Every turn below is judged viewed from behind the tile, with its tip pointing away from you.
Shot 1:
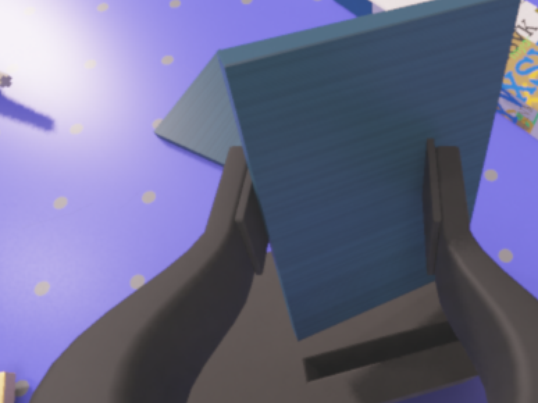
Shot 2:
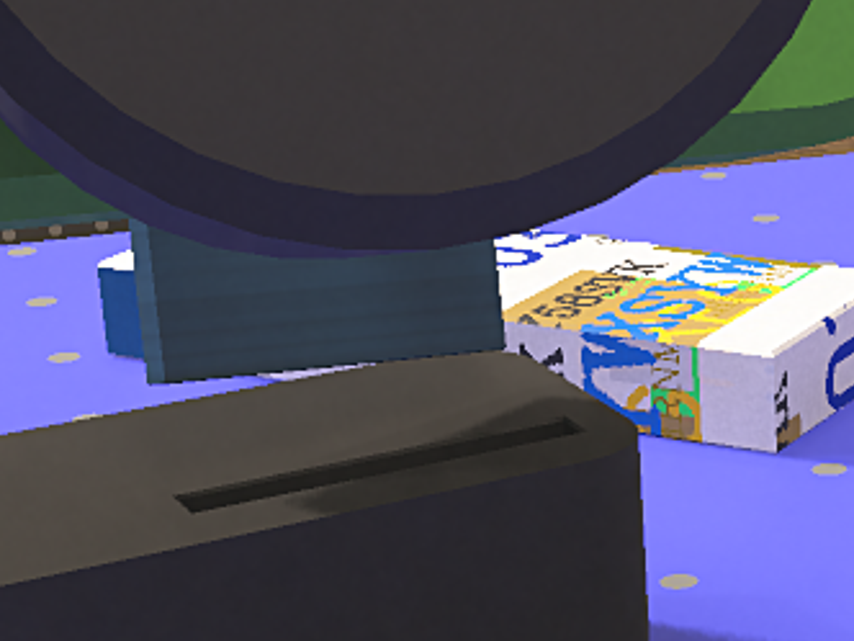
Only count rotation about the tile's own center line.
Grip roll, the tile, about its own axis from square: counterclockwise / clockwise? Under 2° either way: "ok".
Counterclockwise
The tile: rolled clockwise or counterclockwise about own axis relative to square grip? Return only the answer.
Counterclockwise
